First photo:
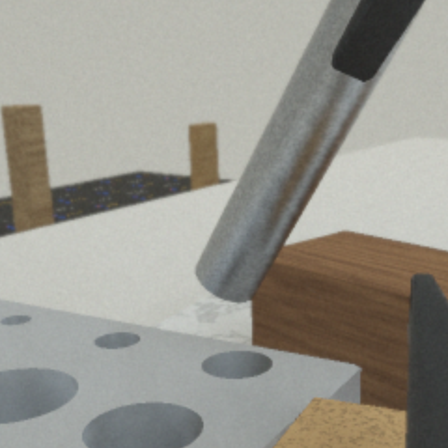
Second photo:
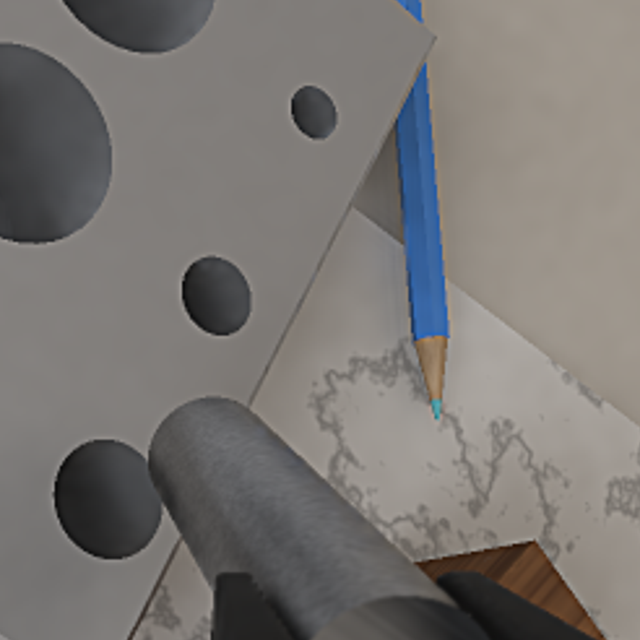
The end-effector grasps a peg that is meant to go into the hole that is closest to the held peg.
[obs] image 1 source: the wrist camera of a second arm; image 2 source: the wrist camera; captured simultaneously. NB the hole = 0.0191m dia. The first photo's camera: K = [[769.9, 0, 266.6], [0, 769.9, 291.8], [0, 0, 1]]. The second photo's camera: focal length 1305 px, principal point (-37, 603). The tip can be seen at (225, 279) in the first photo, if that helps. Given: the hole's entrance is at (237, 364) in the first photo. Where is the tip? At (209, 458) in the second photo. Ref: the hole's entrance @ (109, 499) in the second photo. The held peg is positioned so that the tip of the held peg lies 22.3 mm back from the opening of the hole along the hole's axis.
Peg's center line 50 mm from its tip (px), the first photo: (312, 119)
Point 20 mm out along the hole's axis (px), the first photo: (234, 292)
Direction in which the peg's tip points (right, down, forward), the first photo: [-0.42, 0.72, 0.55]
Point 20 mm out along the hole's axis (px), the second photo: (174, 475)
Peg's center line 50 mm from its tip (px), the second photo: (295, 569)
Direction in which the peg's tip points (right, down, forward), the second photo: [0.00, -0.34, 0.94]
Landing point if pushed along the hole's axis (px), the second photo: (133, 486)
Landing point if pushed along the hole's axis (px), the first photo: (228, 358)

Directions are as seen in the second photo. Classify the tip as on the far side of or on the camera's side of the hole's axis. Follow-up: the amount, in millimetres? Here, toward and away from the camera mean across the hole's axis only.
Far side, 4.9 mm

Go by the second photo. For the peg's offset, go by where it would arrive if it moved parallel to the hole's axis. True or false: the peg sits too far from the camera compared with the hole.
True

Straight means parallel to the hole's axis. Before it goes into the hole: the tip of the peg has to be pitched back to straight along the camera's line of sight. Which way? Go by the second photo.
Toward the lens

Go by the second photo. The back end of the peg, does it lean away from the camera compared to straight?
No

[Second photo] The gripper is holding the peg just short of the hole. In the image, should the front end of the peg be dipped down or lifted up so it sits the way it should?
down

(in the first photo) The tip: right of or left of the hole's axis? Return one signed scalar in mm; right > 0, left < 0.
-2.2

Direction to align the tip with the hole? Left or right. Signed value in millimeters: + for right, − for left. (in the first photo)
2.2
